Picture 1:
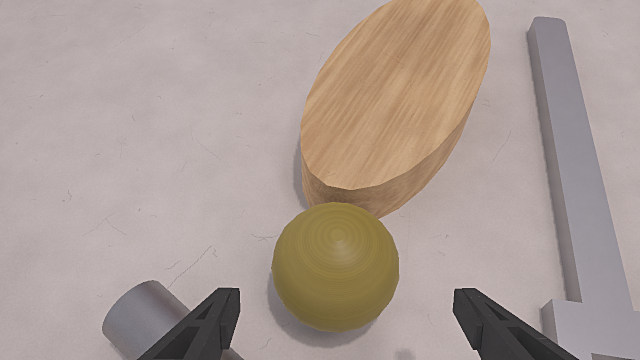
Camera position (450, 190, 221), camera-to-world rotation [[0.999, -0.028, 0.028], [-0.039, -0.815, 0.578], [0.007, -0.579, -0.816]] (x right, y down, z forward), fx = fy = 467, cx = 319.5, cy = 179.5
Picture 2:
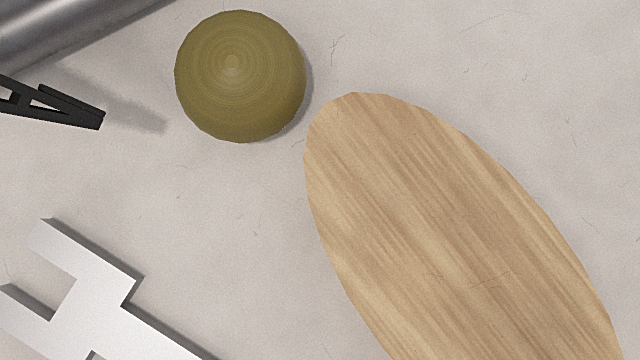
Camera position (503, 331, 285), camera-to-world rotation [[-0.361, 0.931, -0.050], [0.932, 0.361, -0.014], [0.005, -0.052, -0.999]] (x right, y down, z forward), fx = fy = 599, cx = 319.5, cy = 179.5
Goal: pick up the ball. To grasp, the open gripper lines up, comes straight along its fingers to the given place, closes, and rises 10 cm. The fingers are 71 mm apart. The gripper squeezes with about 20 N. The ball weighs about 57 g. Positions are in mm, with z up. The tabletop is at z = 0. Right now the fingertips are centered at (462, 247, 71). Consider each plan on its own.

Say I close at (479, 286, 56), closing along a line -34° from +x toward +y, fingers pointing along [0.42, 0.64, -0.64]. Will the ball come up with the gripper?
No

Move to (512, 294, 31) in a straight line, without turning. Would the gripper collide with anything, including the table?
Yes.
